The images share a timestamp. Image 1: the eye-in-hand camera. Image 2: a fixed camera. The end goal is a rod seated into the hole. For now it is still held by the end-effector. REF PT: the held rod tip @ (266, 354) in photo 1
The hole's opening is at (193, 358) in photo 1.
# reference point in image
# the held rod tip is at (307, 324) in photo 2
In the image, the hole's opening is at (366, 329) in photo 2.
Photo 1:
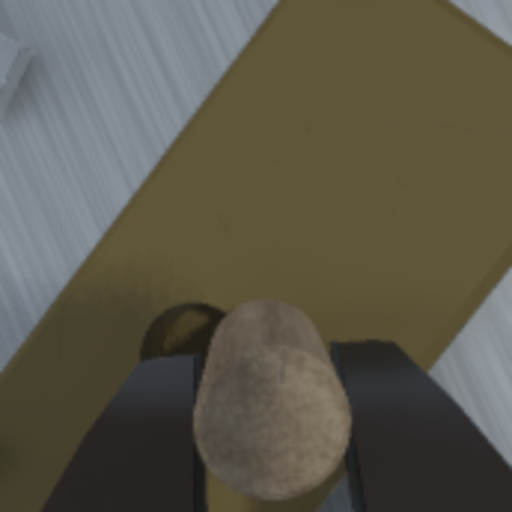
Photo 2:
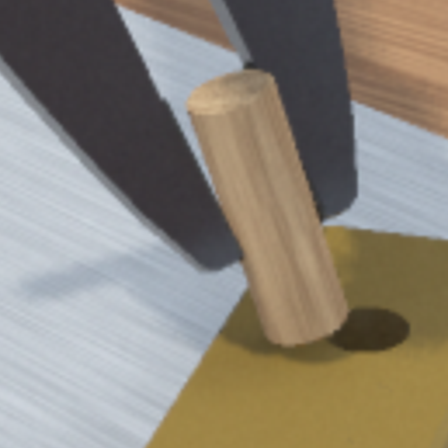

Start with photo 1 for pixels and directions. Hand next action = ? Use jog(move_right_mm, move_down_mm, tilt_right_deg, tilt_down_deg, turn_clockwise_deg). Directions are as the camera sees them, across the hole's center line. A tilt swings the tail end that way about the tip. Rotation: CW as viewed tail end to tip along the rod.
jog(-11.4, 0.6, -12, -7, 0)
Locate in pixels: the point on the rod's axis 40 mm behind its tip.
(271, 411)
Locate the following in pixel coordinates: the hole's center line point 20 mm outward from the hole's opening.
(151, 361)
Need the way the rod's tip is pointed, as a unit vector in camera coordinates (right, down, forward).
[-0.03, -0.10, 0.99]
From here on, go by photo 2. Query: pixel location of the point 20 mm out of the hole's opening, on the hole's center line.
(363, 232)
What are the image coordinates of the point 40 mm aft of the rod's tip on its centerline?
(239, 122)
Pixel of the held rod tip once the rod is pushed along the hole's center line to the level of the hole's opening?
(308, 344)
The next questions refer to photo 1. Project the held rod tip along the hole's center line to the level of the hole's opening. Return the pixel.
(272, 354)
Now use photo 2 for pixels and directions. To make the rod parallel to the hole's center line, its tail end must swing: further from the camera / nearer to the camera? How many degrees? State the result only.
nearer, 3°
